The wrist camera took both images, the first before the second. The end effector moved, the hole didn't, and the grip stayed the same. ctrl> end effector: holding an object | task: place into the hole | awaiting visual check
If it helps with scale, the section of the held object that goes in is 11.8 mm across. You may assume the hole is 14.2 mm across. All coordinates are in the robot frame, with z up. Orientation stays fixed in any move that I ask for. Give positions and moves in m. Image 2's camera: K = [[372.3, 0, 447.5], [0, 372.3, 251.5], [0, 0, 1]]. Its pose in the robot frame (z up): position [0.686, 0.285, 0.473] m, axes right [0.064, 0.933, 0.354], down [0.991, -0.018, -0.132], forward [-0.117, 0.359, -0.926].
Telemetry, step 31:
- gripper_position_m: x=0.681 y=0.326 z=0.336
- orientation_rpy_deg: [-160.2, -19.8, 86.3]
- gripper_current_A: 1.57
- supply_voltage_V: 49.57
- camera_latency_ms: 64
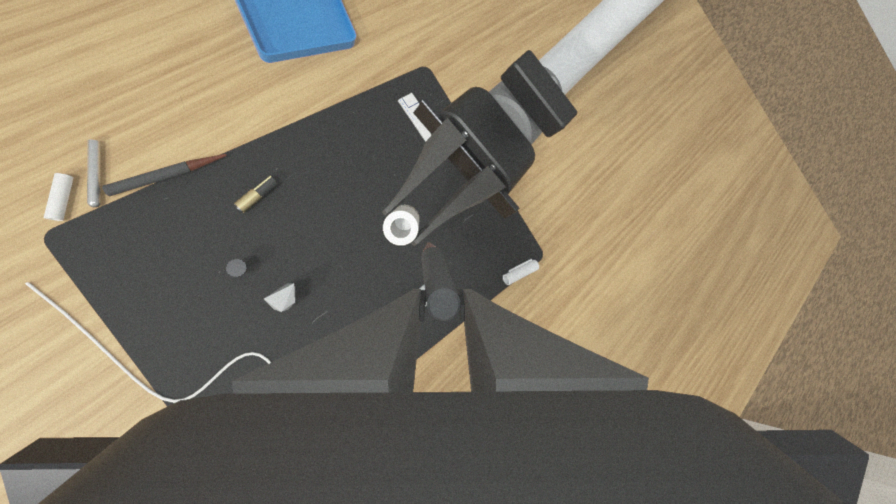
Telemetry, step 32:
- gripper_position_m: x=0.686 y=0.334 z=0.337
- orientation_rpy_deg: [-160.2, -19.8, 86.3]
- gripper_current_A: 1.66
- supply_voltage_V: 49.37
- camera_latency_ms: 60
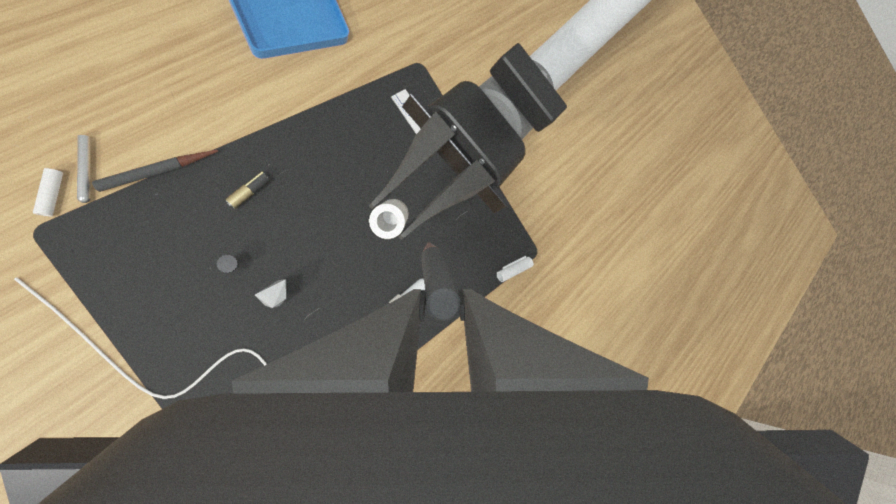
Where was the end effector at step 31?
x=0.681 y=0.326 z=0.336
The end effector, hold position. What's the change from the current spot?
x=0.000 y=0.000 z=0.000
